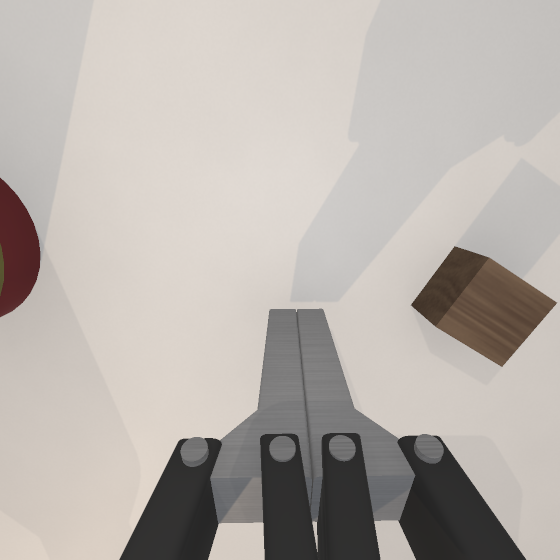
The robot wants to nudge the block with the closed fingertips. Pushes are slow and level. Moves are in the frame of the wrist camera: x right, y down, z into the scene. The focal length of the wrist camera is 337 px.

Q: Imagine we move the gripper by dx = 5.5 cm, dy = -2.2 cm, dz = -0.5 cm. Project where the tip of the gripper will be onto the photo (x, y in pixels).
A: (485, 254)

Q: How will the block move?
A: It slides, and turns clockwise by about 30° (seen from above).
